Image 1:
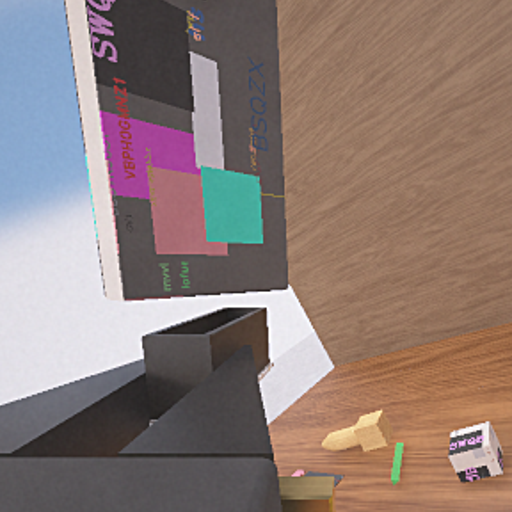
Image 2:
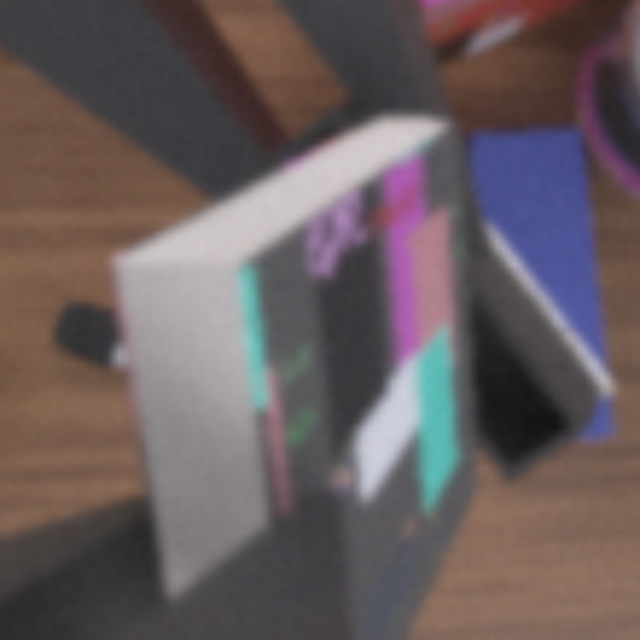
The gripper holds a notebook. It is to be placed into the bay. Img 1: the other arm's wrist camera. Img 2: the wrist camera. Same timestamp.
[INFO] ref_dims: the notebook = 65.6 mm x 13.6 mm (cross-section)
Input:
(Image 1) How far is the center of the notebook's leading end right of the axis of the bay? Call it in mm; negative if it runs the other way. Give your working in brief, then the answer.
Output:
Tip at x=209, y=294, bay at x=217, y=318
Gap along the axis ≈ 8.9 mm
Pushed straight in, it lands at x=211, y=318
Its miss has a component of 6.2 px left
Scale that way ≈ 2.86 px/mm
Offset = 6.2 / 2.86 = 2.2 mm
Final answer: -2.2
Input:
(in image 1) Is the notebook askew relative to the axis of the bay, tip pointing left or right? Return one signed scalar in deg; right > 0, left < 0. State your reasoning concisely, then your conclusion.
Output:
Tip at x=209, y=294
50 mm back along its center line: x=197, y=146
If it were straight, that would be at x=196, y=145
The difference has a component of 0.4 px right
At about 3.16 px/mm, that's 0.4 / 3.16 = 0.1 mm
Its rear end leans asin(0.1 / 50) = 0° that way
Final answer: 0
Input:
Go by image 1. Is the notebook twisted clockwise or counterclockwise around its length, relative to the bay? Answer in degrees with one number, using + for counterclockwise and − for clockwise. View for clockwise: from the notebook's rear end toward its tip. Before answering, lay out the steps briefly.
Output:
Across its tip, its midline runs from x=116, y=300 to x=277, y=289
Matched to the bay, that would run from x=169, y=302 to x=236, y=288
So it's rolled about 37° clockwise
Final answer: -37
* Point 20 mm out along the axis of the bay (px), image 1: x=213, y=262
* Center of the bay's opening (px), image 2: x=426, y=305
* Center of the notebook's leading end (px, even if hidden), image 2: x=430, y=313
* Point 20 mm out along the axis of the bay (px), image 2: x=400, y=334
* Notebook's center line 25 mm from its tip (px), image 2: x=397, y=354
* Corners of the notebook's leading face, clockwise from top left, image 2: x=381, y=121, x=454, y=123, x=474, y=486, x=409, y=484
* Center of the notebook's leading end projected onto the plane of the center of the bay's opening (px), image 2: x=441, y=301
